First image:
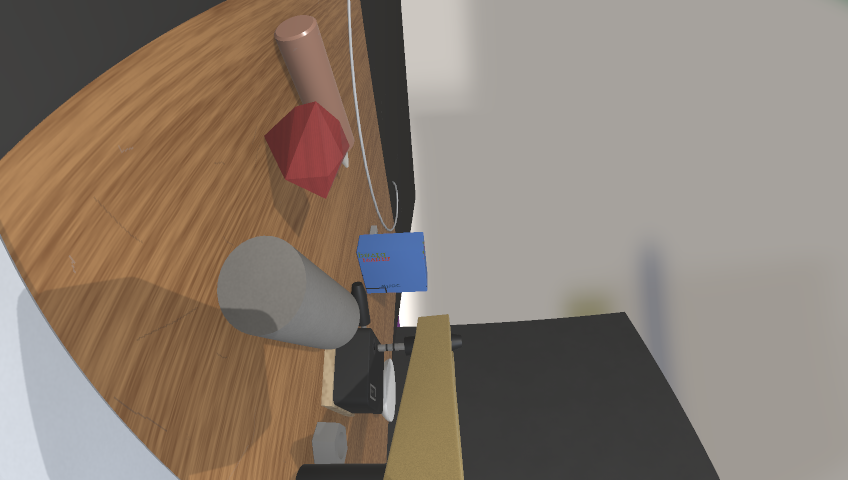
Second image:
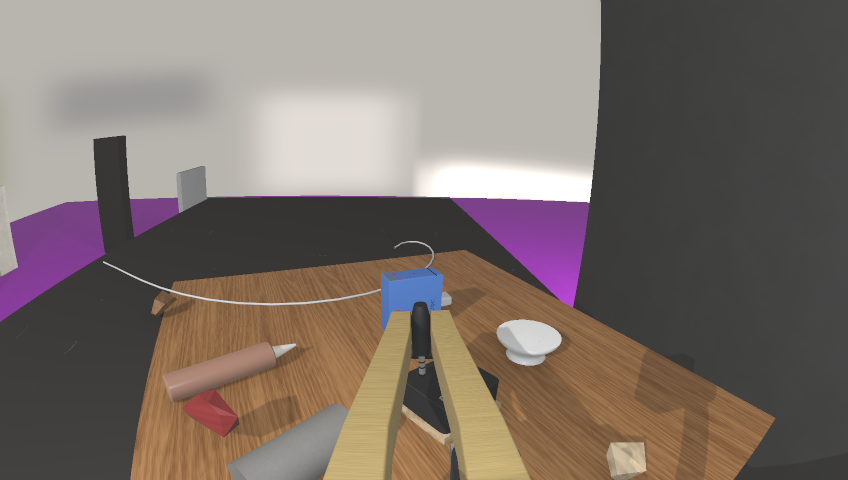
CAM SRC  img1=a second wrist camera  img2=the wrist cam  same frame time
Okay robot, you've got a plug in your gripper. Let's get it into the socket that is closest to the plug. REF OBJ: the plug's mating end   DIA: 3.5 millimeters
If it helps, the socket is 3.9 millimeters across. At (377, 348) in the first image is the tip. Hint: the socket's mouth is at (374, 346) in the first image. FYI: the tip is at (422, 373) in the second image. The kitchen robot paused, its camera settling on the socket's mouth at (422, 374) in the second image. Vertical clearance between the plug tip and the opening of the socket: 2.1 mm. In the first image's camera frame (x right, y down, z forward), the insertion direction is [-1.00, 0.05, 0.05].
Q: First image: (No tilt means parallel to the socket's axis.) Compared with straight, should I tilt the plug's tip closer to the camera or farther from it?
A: Closer to the camera.

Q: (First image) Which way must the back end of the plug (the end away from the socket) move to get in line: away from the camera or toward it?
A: Away from the camera
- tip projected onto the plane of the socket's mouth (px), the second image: (422, 376)

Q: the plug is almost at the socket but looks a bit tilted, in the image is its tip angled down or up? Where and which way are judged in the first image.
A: its tip is angled down.

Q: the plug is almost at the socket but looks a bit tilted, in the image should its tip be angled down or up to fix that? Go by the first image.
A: its tip should be angled up.
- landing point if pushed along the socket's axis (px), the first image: (373, 348)
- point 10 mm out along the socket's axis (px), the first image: (394, 346)
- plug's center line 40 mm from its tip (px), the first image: (458, 341)
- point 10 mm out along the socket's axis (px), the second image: (423, 359)
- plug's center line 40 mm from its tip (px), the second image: (420, 306)

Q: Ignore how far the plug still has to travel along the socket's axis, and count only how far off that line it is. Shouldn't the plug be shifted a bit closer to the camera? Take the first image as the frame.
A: No

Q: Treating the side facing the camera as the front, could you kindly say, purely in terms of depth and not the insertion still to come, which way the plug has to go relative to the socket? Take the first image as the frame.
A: Toward the back
